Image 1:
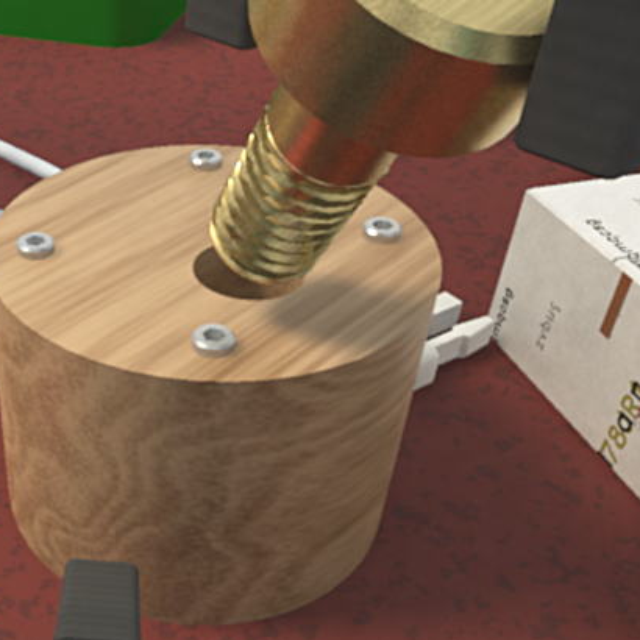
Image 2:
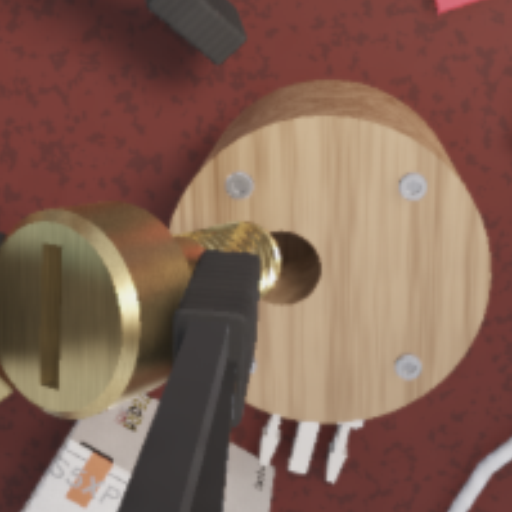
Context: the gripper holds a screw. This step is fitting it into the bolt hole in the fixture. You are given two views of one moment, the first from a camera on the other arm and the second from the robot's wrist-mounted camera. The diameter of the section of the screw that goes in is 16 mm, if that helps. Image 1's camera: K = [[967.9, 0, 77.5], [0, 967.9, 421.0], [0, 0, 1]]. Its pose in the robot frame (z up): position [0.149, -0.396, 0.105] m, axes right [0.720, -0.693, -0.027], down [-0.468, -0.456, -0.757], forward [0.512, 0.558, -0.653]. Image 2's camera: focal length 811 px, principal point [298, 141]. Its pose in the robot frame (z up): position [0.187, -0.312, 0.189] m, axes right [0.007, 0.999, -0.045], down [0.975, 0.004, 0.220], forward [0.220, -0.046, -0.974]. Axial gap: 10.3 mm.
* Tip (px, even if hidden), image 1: [263, 236]
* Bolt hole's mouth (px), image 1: [249, 268]
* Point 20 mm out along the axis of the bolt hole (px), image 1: [262, 141]
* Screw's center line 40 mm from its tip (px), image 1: [407, 10]
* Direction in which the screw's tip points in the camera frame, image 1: [-0.18, 0.38, 0.91]
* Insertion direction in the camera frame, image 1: [0.03, 0.76, 0.65]
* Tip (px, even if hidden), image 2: [248, 259]
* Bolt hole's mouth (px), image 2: [281, 268]
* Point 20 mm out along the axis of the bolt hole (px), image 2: [274, 308]
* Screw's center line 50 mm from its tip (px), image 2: [56, 314]
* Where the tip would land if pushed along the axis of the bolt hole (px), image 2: [253, 242]
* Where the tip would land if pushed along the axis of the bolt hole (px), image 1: [256, 300]
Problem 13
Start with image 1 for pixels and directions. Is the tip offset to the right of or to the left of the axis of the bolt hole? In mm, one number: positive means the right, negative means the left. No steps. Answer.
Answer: +1
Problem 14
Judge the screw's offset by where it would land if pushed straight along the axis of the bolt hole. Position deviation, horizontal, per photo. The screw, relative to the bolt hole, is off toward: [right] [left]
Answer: Right
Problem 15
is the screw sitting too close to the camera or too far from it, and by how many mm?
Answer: too close to the camera, 8 mm
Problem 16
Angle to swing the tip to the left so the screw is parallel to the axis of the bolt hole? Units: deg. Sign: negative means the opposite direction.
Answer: -16.4
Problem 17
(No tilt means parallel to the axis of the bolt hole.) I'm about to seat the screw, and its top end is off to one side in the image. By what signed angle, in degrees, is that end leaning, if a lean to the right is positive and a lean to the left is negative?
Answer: 16.4°
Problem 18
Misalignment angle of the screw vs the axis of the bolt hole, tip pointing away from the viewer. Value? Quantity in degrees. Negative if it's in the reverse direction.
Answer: +24.4
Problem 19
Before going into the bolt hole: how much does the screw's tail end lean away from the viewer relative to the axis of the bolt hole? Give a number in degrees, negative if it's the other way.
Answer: -24.4
